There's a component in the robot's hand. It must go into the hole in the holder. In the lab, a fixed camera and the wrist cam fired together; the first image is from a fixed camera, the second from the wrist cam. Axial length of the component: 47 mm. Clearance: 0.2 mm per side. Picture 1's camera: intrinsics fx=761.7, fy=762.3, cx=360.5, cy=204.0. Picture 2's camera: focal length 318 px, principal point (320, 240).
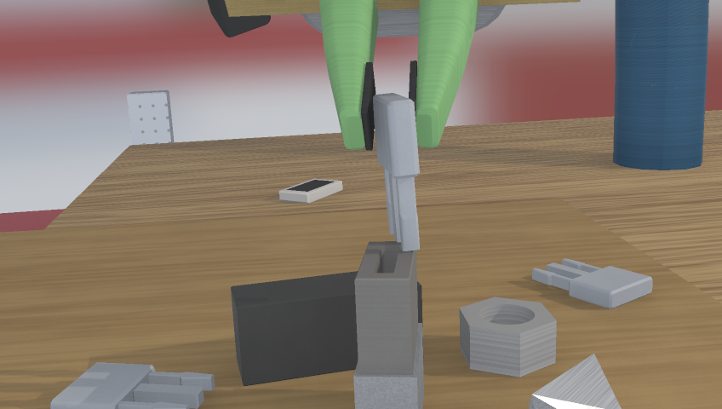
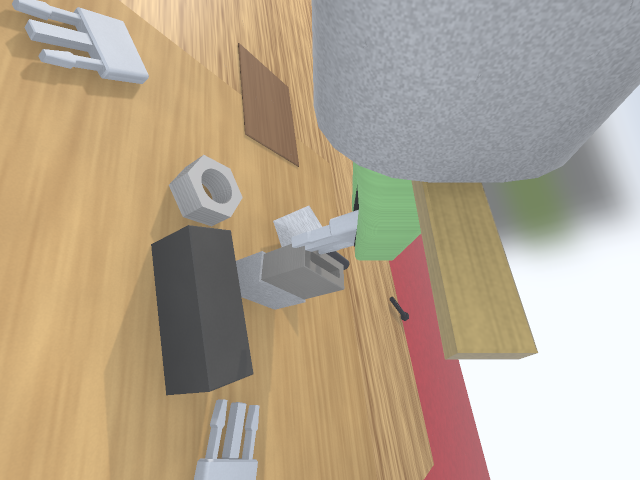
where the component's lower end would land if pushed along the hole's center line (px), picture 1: (404, 242)
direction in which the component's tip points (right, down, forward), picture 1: [0.10, 0.97, 0.22]
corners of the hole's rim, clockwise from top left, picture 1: (382, 245), (400, 245), (393, 273), (373, 273)
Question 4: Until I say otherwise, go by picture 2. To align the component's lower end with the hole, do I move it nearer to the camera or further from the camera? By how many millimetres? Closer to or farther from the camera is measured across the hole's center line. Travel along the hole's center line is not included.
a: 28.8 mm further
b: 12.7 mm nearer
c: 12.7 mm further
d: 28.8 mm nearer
c
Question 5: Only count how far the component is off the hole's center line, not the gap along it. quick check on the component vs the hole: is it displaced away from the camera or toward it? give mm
toward the camera, 12.7 mm
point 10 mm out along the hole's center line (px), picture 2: (341, 260)
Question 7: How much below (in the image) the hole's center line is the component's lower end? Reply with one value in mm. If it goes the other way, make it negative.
-12.8
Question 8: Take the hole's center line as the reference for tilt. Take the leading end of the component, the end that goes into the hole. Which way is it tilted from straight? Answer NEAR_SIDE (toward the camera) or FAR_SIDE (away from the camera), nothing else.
FAR_SIDE
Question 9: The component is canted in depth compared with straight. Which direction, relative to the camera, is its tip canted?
Away from the camera
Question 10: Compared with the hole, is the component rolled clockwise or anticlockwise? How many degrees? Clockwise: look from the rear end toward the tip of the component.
15° anticlockwise
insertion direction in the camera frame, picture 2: [-0.82, 0.29, 0.50]
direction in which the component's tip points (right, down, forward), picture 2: [-0.81, 0.24, 0.53]
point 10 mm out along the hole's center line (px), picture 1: (386, 226)
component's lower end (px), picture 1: (403, 240)
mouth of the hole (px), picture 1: (387, 258)
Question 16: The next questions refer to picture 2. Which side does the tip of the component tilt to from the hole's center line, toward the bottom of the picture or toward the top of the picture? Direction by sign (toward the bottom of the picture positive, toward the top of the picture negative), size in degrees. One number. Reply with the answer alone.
-3
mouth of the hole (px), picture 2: (326, 265)
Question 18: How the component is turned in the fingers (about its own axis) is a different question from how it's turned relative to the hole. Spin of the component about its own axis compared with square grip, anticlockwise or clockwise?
anticlockwise
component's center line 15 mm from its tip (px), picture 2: (331, 238)
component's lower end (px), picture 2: (307, 246)
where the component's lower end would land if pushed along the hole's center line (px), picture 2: (306, 246)
